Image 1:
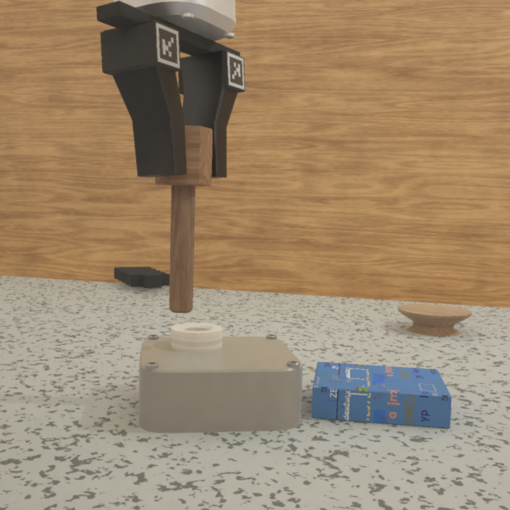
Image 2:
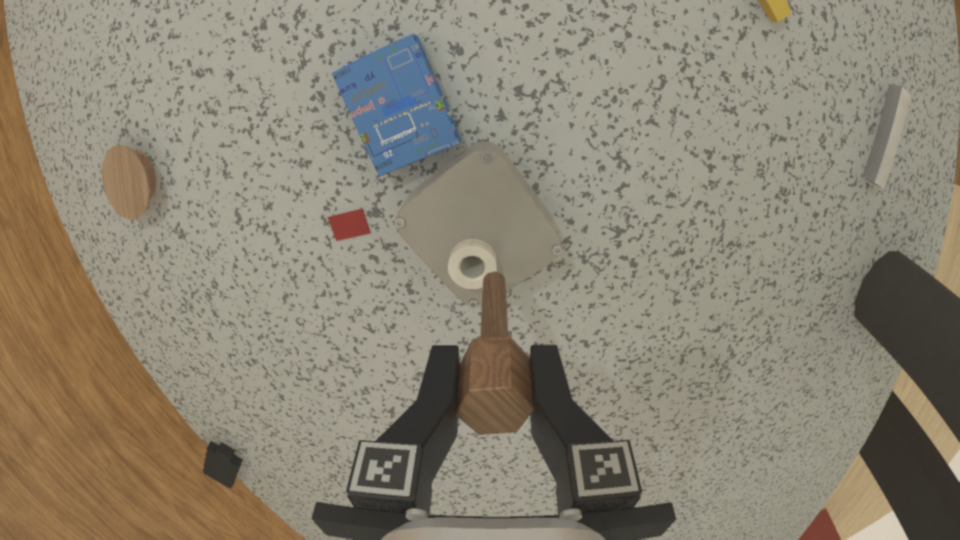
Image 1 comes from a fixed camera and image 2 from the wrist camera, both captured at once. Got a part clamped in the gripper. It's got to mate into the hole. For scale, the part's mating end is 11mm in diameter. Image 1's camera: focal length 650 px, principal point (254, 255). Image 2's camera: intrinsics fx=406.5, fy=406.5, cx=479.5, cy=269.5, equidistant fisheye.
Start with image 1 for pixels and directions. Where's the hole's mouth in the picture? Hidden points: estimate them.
(197, 327)

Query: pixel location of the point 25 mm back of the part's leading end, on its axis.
(182, 257)

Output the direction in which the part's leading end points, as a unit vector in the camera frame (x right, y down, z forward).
[-0.03, 1.00, 0.09]

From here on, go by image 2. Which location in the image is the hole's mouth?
(472, 268)

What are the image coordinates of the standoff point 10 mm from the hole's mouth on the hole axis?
(471, 278)

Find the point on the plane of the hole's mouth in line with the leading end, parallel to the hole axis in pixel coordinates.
(494, 271)

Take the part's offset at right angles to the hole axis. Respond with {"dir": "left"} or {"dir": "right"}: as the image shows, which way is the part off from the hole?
{"dir": "right"}

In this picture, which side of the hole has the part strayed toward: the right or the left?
It has strayed toward the right.

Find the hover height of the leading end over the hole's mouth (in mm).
9.2

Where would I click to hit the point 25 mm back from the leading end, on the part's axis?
(494, 309)

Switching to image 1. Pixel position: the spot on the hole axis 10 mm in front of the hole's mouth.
(197, 307)

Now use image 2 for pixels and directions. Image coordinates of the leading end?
(494, 280)

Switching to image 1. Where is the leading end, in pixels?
(181, 311)

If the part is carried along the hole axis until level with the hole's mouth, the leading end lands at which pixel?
(180, 331)

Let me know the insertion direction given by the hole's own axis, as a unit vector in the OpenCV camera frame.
[-0.03, 1.00, 0.09]
